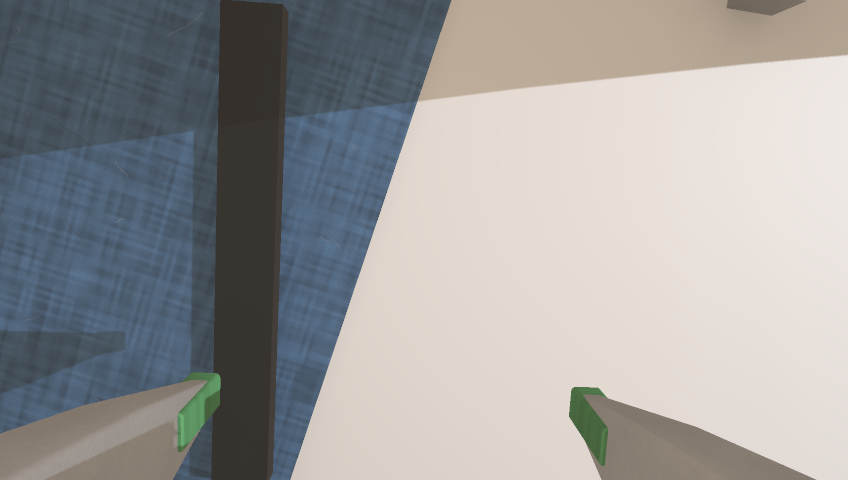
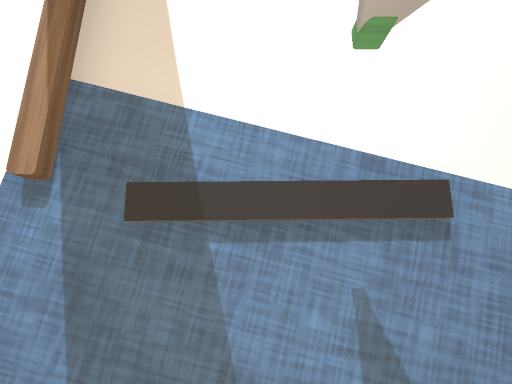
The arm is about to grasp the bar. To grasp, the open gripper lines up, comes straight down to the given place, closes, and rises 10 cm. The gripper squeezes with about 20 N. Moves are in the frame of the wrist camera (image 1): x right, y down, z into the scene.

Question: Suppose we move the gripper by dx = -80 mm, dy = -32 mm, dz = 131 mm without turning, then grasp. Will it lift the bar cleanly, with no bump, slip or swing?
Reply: Yes.

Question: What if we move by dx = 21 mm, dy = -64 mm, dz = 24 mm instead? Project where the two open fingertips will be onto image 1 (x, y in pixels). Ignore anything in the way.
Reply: (322, 145) and (618, 161)

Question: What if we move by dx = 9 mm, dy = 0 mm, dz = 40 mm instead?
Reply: (295, 355) and (564, 365)
